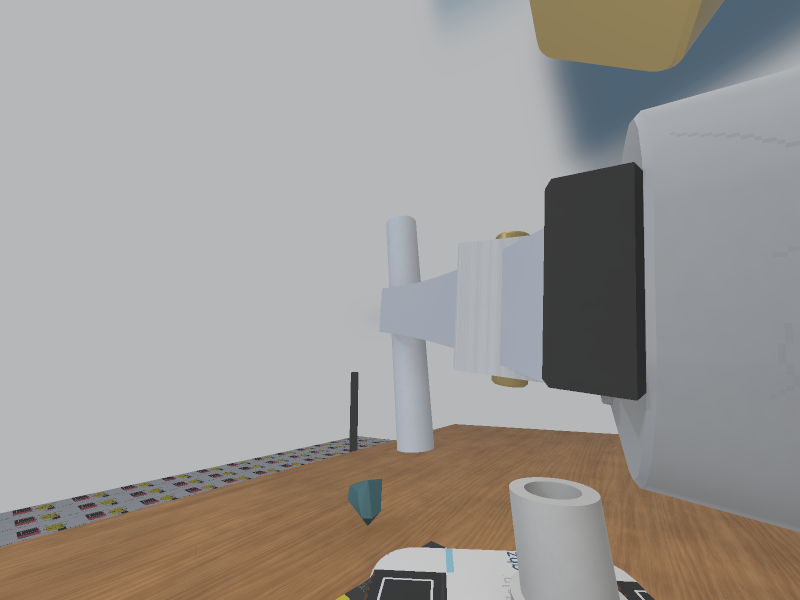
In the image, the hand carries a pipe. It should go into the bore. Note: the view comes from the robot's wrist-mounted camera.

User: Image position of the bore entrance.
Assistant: (551,489)
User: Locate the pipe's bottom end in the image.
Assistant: (415,448)
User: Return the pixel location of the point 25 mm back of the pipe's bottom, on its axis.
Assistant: (409,356)
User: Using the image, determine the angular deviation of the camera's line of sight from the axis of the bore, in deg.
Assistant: 74°
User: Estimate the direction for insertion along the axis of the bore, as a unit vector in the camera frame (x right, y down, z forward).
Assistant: [0.03, 0.96, -0.28]
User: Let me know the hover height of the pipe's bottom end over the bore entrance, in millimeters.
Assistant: 4.6 mm
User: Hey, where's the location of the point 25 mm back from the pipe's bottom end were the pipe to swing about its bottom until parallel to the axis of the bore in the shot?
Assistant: (412,356)
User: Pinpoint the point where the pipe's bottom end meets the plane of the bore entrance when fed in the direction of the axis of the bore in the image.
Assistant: (416,467)
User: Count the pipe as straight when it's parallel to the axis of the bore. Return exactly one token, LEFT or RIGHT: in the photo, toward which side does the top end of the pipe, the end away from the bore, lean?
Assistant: LEFT
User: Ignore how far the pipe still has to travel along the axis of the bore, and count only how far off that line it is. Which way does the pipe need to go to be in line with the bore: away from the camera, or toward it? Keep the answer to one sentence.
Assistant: It needs to go toward the camera.
